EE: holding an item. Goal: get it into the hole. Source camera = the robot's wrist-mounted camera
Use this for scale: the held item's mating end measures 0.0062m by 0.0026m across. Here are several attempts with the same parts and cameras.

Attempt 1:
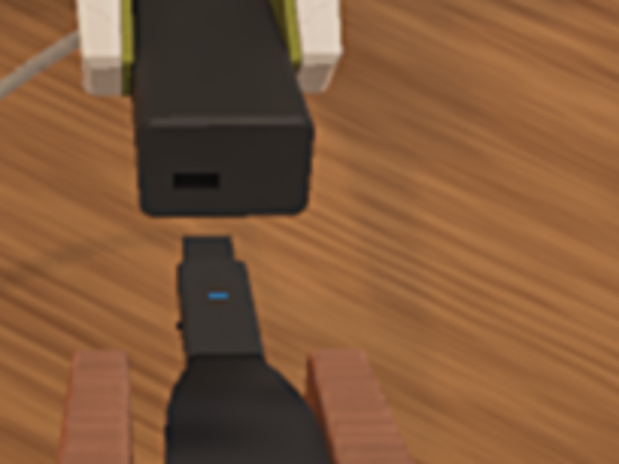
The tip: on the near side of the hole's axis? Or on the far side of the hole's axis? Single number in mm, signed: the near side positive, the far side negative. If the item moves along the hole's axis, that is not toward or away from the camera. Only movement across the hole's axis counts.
0.0
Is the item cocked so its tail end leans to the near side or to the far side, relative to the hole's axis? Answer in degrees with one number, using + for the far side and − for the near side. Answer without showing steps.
0
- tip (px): (206, 242)

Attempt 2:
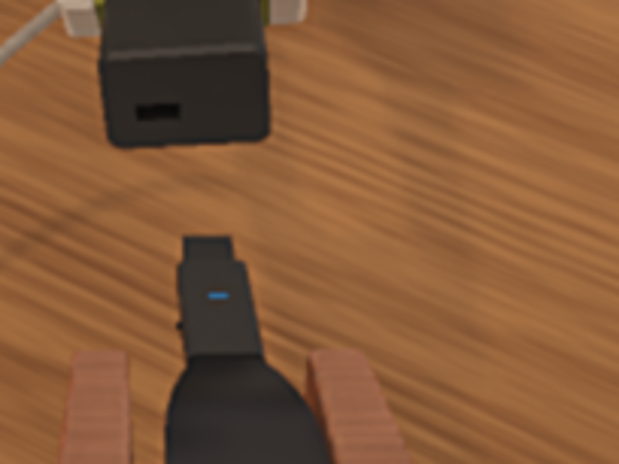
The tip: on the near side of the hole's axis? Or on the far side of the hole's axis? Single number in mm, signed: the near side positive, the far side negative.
-5.6
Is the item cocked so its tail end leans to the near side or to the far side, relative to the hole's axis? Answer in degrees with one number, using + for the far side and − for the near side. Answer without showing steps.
-2
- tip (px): (206, 242)

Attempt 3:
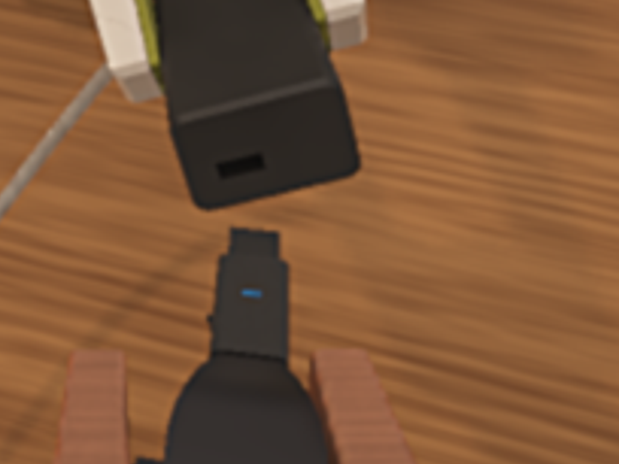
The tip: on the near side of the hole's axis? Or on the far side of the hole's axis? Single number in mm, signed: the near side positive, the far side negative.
-1.3
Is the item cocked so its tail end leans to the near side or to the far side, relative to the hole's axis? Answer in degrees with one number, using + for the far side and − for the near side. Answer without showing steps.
1
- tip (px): (254, 236)

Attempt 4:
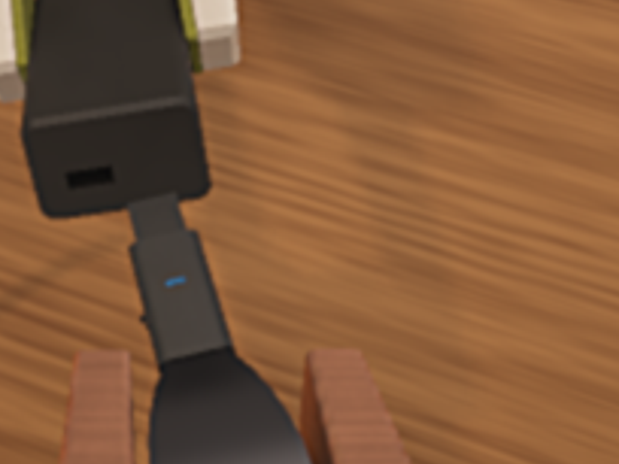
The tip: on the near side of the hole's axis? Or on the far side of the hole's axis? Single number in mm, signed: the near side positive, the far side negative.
3.3
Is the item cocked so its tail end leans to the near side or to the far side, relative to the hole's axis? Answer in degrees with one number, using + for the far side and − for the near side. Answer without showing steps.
17
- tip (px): (152, 204)

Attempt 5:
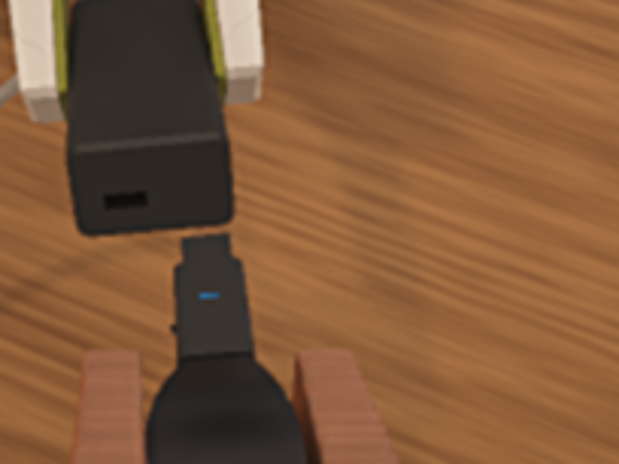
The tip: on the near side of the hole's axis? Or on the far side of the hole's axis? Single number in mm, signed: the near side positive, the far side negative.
6.4
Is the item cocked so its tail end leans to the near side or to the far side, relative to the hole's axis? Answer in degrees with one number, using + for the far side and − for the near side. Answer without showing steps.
0
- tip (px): (206, 242)

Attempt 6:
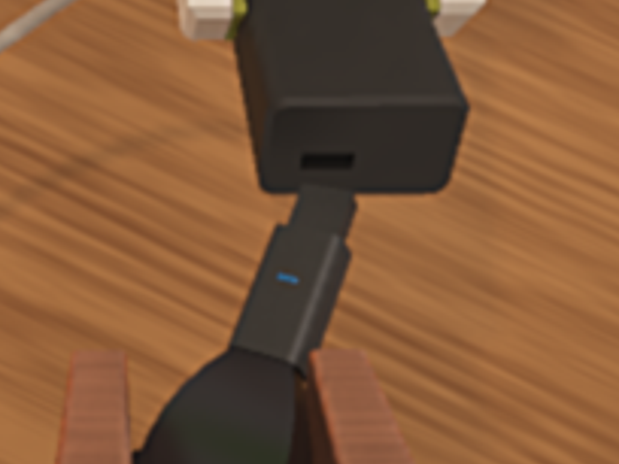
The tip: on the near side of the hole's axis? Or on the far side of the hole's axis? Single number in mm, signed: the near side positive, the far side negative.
1.4
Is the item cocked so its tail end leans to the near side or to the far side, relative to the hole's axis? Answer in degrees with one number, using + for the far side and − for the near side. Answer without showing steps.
11
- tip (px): (330, 193)
